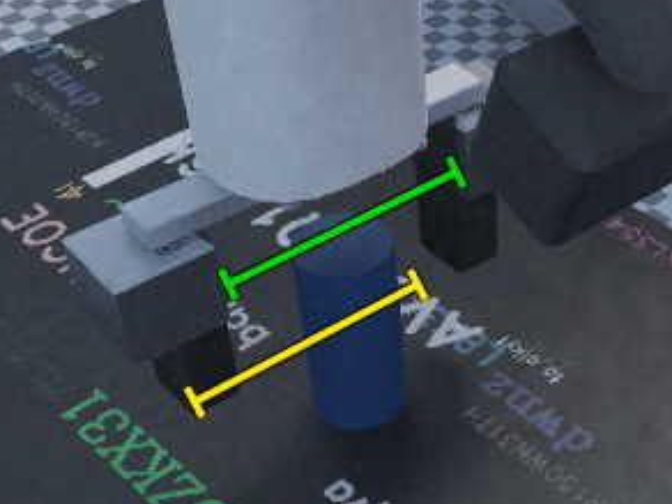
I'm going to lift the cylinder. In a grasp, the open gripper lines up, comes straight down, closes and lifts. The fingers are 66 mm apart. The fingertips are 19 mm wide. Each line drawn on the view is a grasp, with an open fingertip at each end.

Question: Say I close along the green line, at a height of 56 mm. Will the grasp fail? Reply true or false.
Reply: true
